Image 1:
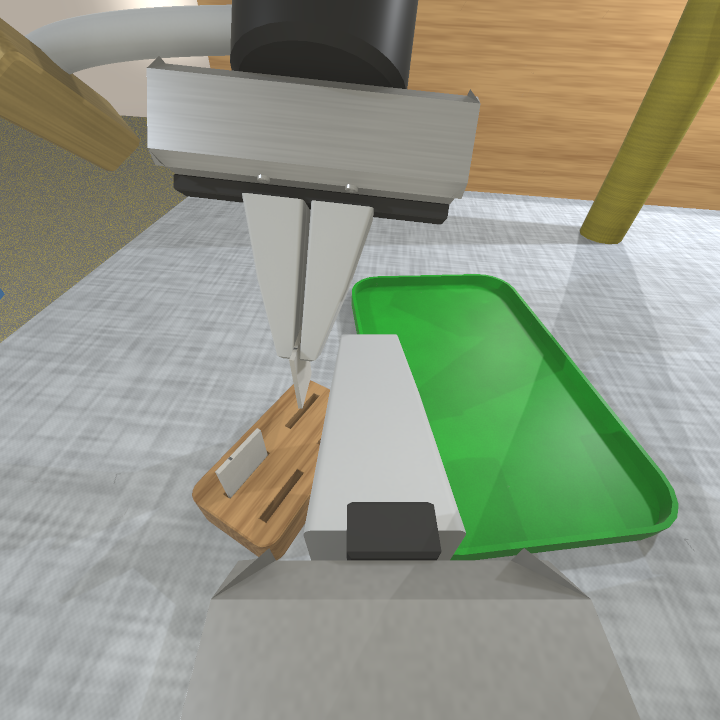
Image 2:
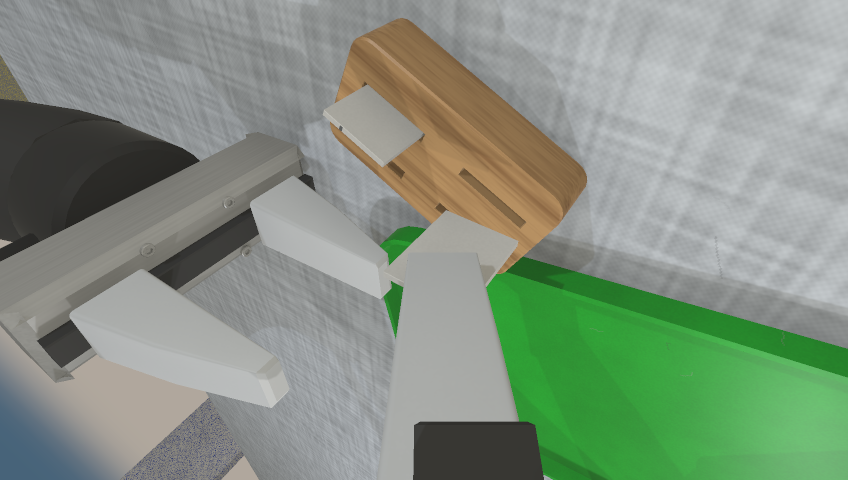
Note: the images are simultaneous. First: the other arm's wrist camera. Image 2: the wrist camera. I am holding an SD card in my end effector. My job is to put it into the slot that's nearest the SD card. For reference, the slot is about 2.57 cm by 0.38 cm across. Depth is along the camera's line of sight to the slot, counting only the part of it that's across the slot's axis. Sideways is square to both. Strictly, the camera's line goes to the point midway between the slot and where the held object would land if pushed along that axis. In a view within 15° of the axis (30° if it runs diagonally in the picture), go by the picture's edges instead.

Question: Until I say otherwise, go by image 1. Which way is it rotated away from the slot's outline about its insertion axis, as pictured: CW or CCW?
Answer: CCW
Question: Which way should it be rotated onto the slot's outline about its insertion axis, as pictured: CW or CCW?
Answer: CW
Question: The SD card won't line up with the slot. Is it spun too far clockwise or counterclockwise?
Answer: It's spun 24.6° too far counterclockwise.
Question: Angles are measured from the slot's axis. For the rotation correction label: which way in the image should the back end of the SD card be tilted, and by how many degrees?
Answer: Right, 2.2°
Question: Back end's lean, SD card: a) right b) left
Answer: b
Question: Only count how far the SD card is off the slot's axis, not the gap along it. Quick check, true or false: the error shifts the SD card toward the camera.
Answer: False
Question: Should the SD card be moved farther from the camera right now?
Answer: No
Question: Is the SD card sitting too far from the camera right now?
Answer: Yes
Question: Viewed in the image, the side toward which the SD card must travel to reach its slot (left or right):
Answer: Left
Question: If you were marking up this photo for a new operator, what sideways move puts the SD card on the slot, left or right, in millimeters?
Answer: Left, 2.4 mm
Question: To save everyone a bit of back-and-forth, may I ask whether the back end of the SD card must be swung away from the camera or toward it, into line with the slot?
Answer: Toward
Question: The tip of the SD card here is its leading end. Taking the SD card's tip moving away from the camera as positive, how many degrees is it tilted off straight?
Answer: -1.6°
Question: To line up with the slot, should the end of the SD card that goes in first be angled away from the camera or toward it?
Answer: away
